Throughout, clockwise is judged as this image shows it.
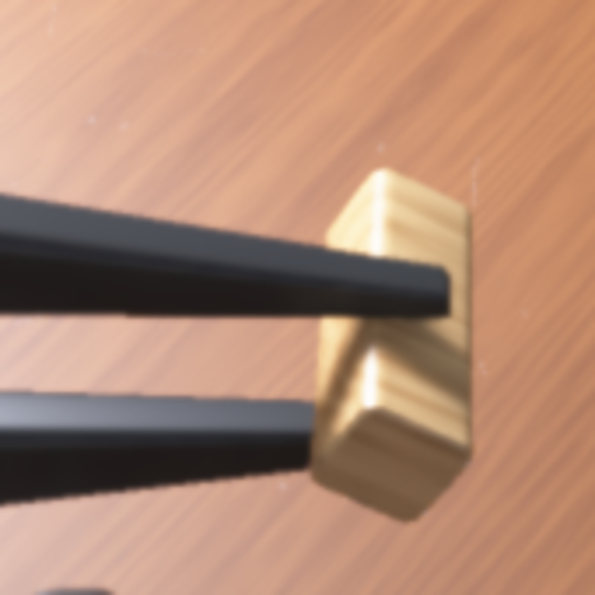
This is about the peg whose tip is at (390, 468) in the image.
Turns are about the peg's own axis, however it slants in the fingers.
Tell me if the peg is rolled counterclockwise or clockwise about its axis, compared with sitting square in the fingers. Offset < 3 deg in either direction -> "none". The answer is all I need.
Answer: clockwise
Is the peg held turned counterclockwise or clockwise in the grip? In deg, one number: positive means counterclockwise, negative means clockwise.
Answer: -29
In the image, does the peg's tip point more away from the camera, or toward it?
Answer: toward
